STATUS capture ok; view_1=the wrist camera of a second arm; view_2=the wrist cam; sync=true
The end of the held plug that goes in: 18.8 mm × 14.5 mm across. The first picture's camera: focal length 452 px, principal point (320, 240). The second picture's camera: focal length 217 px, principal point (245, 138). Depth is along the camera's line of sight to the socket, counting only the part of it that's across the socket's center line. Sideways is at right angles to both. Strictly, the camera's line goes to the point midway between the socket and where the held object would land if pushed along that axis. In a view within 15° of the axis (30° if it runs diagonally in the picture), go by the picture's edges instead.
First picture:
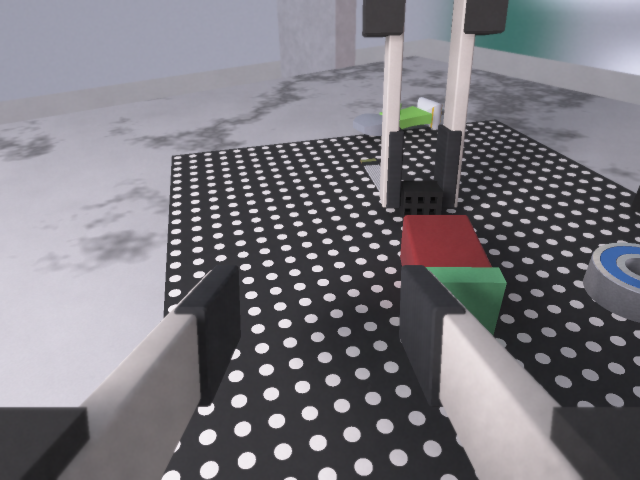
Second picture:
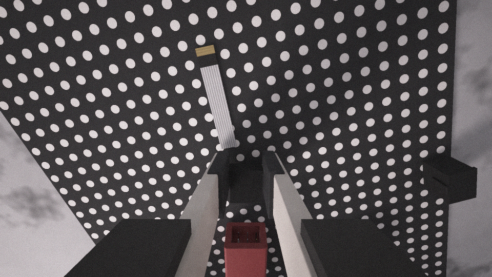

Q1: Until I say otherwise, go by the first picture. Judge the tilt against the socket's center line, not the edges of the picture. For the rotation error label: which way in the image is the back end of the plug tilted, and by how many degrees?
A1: Left, 4°
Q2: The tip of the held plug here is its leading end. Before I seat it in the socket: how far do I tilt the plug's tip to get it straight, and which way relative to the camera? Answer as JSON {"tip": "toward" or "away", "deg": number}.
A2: {"tip": "away", "deg": 10}
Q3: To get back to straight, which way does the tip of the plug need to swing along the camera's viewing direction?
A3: Away from the camera
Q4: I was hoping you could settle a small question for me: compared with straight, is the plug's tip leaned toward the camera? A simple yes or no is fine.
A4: Yes
